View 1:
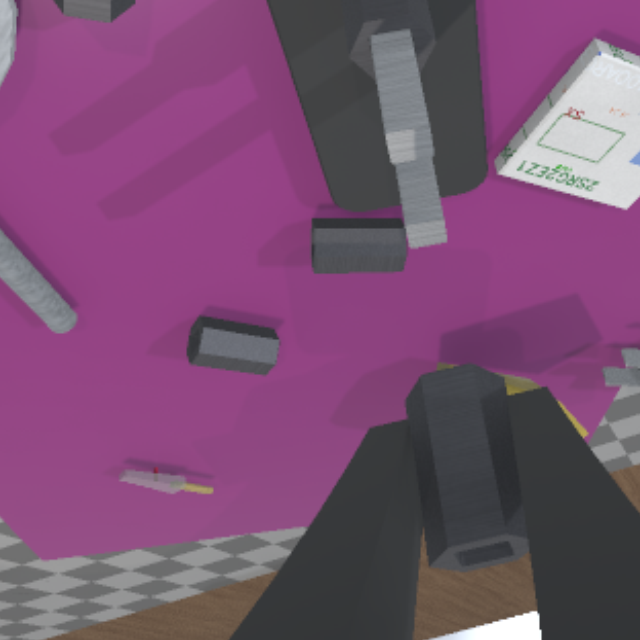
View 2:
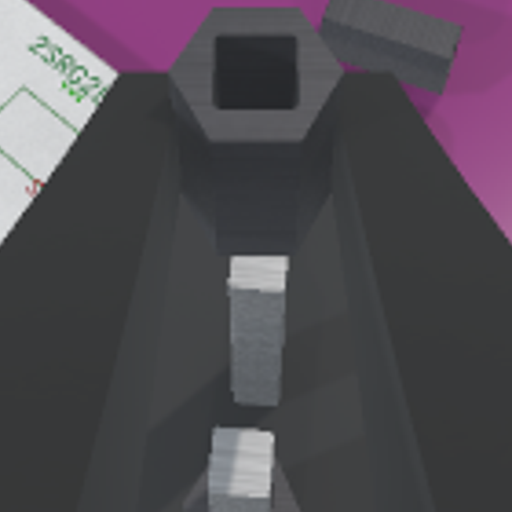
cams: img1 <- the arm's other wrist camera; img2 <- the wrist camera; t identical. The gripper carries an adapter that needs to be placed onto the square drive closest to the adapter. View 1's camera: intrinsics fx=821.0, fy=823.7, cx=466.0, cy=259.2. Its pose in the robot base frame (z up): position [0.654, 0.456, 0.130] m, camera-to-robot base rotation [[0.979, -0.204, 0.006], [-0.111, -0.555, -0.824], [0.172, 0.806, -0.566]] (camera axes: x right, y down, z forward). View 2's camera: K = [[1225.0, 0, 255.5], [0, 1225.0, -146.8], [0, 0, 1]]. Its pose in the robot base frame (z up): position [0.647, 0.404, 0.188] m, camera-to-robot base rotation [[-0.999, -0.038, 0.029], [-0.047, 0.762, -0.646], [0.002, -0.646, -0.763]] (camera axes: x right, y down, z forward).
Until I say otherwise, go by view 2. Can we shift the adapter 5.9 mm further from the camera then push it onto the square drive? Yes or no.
No. Roll the adapter 5° clockwise, as seen from its back end. Then make that move, and slide it straight on.
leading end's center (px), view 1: (453, 386)
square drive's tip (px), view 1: (426, 234)
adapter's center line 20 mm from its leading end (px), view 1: (480, 533)
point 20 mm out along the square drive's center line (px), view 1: (446, 340)
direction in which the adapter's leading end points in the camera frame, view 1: [-0.17, -0.80, 0.57]
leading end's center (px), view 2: (255, 194)
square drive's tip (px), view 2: (258, 262)
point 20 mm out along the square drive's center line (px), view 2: (259, 185)
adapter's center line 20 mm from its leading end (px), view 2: (255, 86)
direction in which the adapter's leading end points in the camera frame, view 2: [0.00, 0.65, 0.76]
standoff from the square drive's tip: 30.6 mm
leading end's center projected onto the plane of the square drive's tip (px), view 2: (255, 313)
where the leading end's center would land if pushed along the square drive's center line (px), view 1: (422, 212)
